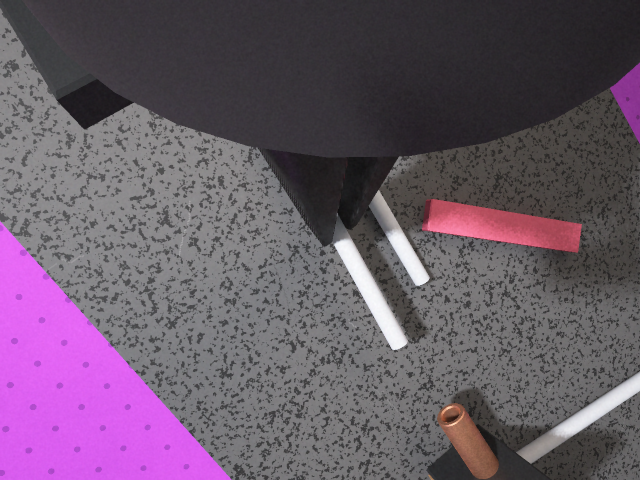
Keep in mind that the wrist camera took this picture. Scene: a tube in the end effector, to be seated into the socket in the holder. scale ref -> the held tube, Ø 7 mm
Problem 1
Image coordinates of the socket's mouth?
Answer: (450, 413)

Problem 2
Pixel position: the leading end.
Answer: (399, 344)

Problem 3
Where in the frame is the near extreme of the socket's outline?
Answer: (453, 419)

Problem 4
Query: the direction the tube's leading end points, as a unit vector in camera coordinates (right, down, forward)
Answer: [0.49, 0.87, 0.06]

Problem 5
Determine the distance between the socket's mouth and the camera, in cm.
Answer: 18.8 cm

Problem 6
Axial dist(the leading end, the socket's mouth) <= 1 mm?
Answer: no

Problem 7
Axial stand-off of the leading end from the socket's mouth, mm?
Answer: 36.4 mm

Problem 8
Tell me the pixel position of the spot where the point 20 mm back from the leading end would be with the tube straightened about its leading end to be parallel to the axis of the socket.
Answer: (372, 303)

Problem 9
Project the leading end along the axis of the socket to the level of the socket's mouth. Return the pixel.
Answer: (445, 414)

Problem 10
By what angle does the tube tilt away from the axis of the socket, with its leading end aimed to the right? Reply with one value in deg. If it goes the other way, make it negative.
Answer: -4.3

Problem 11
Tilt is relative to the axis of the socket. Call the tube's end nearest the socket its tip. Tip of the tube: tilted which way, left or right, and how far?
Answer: 4.3° to the left

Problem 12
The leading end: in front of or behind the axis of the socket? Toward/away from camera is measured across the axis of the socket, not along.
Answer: behind

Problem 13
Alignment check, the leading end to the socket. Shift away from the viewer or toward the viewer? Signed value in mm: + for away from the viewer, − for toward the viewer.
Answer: -1.2

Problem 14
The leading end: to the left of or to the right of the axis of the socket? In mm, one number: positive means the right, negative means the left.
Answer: -1.7

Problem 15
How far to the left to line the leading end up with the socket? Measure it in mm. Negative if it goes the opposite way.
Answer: -1.7

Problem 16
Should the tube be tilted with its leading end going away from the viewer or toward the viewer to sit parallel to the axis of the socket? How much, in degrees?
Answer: away, 6.4°

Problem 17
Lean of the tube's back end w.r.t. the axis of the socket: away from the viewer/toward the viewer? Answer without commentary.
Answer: away
